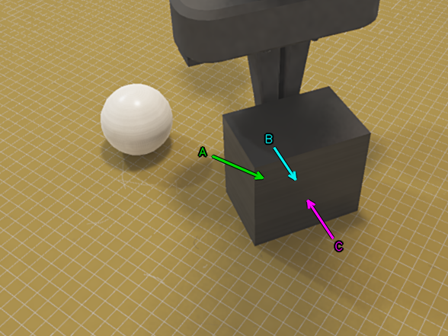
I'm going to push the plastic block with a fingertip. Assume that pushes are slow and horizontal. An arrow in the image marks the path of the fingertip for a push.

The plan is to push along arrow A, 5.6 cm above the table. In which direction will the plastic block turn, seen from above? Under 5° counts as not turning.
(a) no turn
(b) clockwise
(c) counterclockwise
c
